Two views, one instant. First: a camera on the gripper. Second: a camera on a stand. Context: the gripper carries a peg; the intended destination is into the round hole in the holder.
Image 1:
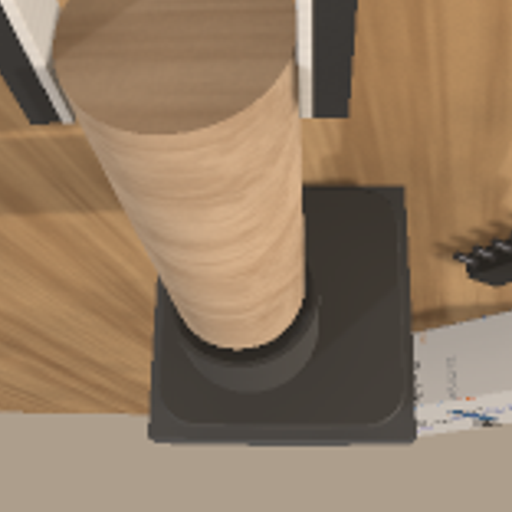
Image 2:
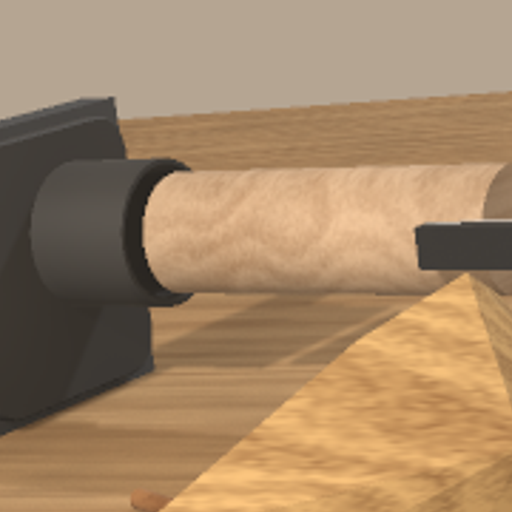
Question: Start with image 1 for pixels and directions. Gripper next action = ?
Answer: It's lined up and straight, so slide it straight in.
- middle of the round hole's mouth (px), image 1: (240, 291)
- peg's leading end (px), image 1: (238, 285)
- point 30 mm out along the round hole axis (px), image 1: (227, 241)
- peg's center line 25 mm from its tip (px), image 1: (227, 243)
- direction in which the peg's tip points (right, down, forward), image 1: [0.01, 0.39, 0.92]
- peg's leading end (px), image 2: (181, 232)
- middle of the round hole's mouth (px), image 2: (168, 232)
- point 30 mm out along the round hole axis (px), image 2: (269, 232)
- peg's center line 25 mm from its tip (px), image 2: (265, 232)
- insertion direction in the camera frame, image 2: [-0.83, -0.03, 0.56]
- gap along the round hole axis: 3.8 mm
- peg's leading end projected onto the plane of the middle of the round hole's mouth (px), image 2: (168, 232)
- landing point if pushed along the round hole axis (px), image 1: (240, 291)
